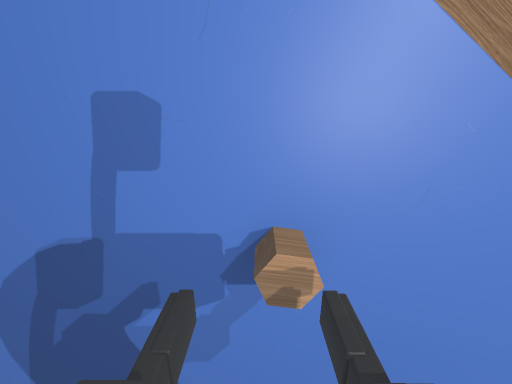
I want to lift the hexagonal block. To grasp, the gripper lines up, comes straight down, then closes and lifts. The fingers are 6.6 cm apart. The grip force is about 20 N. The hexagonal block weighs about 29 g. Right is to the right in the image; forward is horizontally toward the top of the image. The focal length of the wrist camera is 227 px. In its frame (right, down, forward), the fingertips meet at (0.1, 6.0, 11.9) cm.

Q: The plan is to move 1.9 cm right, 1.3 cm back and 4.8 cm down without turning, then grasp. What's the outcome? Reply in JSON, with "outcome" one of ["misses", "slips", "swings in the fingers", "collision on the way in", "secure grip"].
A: {"outcome": "secure grip"}

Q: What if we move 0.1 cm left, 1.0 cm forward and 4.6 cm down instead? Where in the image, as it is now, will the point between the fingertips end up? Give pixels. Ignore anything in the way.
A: (256, 244)

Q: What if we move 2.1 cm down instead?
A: (258, 279)

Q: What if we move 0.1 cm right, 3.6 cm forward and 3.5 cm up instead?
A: (259, 301)

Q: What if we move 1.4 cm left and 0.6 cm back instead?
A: (231, 314)

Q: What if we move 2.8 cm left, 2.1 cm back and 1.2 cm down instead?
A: (211, 317)

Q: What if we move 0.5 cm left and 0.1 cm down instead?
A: (249, 304)

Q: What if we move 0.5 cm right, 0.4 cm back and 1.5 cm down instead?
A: (267, 292)

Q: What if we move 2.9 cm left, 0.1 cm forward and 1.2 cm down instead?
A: (208, 288)
